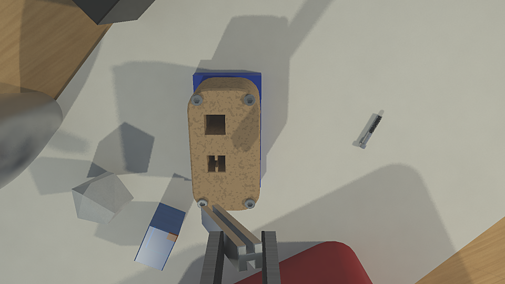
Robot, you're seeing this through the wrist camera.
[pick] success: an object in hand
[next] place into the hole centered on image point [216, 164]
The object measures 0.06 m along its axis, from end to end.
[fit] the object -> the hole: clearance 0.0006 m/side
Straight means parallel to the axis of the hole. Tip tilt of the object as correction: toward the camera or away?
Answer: As correction, the tip should be tilted 22° toward the camera.
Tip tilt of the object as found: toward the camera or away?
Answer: As found, the tip is tilted 22° away from the camera.
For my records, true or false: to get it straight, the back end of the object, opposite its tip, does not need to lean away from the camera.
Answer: False
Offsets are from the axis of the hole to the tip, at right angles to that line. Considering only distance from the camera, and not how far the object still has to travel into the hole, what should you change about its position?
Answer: Move it closer to the camera
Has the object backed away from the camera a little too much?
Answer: Yes
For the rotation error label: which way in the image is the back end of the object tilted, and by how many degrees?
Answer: Right, 15°
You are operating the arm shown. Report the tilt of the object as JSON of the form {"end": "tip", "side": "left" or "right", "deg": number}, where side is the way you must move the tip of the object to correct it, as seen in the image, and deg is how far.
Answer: {"end": "tip", "side": "right", "deg": 15}
